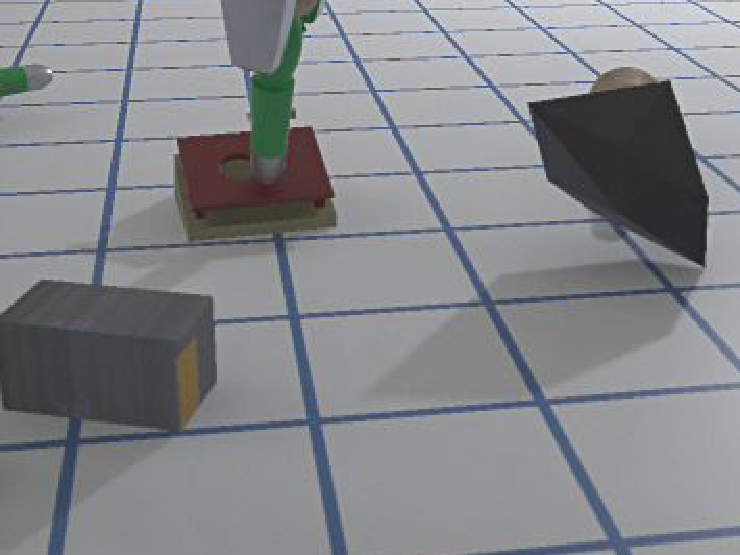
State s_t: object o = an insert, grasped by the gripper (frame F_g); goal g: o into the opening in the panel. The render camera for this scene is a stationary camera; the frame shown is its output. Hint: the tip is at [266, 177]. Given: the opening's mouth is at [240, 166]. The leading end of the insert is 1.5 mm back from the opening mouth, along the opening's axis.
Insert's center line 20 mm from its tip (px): [270, 125]
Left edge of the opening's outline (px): [220, 165]
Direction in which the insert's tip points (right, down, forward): [-0.12, 0.80, 0.59]
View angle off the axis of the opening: 51°
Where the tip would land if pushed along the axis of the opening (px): [266, 181]
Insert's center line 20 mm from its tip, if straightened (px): [269, 126]
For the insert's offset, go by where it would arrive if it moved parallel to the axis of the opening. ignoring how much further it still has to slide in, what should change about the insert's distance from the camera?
make it farther
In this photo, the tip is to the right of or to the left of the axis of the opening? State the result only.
Right
